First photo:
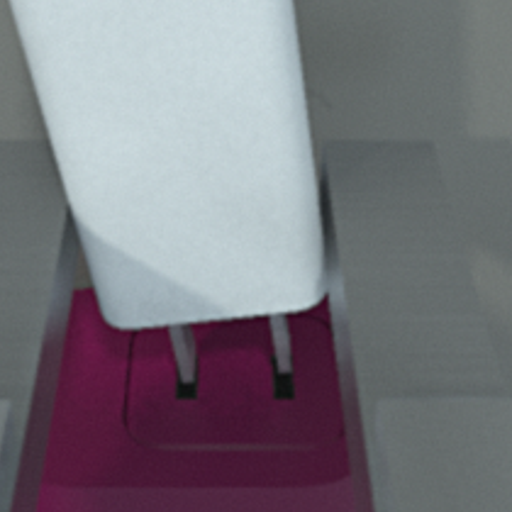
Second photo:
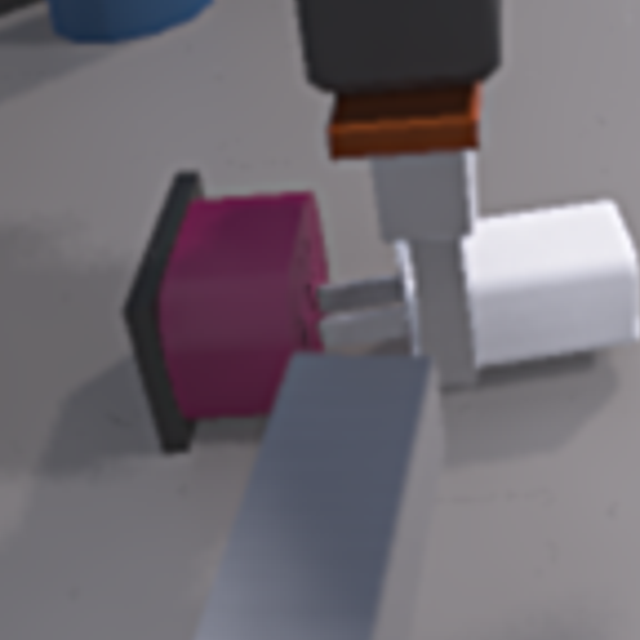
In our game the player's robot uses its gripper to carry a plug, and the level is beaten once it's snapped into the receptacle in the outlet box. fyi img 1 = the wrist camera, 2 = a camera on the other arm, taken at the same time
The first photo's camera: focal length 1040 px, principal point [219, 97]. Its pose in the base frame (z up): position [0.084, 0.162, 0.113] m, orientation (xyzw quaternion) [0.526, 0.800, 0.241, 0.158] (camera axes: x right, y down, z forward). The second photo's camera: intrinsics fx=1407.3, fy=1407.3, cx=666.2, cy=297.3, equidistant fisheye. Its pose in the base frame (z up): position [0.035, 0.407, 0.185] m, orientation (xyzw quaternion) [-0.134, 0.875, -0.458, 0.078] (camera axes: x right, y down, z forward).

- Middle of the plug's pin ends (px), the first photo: [236, 360]
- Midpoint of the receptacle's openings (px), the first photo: [235, 376]
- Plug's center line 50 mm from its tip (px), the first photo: [170, 36]
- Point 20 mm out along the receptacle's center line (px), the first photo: [236, 264]
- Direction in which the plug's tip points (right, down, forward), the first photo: [0.15, 0.83, 0.54]
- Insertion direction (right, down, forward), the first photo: [0.00, 0.83, 0.55]
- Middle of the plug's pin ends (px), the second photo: [318, 317]
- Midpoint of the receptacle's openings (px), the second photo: [307, 314]
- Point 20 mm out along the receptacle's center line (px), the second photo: [400, 308]
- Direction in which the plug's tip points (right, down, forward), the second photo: [-0.97, 0.15, -0.19]
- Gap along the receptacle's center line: 2.3 mm
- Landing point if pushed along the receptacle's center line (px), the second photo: [308, 317]
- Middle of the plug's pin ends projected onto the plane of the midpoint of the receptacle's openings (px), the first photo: [236, 372]
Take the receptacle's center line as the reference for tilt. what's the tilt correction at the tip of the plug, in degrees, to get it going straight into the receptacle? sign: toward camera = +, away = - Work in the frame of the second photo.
-7°
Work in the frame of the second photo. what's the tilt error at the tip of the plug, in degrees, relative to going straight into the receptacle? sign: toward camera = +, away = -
+7°
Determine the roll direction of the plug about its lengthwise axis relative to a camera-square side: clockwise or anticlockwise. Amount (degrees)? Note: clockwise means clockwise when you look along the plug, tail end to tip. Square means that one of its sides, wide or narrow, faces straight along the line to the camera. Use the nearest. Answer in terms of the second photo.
Unclear from this view: somewhere between 10° anticlockwise and 41° anticlockwise. I'd look again from closer, or from another side.
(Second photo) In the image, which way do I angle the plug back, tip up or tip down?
Tip up
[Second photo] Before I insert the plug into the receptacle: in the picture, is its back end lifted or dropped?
Lifted
